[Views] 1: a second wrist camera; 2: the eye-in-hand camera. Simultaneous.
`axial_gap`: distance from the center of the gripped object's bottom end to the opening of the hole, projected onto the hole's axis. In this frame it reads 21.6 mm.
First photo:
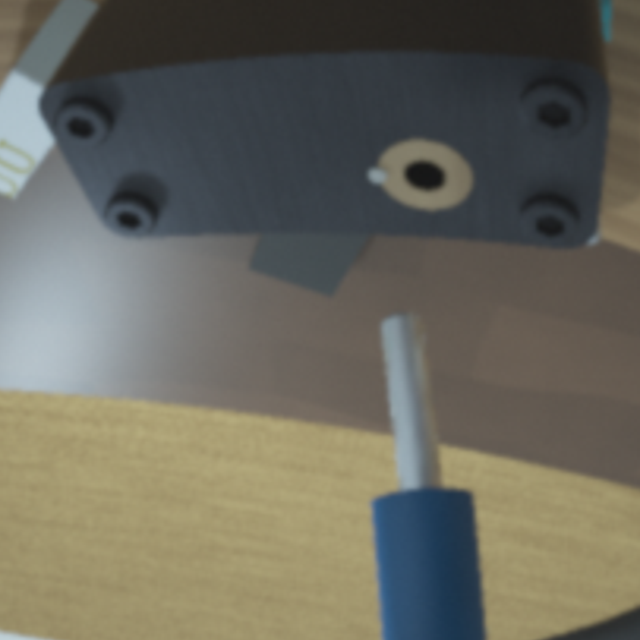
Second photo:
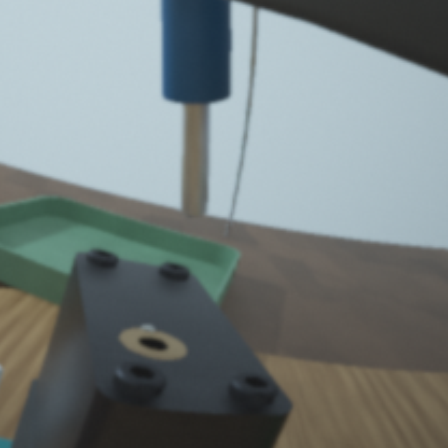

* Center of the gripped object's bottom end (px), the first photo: (401, 318)
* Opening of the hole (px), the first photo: (424, 175)
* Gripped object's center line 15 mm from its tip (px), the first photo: (419, 467)
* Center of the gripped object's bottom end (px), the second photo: (193, 213)
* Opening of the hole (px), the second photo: (153, 343)
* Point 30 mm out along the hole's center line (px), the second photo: (209, 158)
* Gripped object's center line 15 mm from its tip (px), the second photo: (196, 115)
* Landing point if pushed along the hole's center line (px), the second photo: (152, 343)
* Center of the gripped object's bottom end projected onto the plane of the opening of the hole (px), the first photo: (425, 176)
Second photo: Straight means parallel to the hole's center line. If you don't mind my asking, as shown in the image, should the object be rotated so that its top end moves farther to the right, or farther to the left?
Its top end should move 12° farther to the right.
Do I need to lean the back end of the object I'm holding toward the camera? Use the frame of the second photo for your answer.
No.
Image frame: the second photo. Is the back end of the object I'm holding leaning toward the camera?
Yes.
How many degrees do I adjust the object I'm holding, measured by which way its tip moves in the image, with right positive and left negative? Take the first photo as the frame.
16°
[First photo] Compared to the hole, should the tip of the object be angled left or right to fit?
Right.
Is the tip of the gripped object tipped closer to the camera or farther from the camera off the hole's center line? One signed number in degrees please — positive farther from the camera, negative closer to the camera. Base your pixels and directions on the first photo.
-14
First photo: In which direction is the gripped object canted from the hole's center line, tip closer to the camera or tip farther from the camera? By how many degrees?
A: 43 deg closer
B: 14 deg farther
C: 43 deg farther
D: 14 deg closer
D
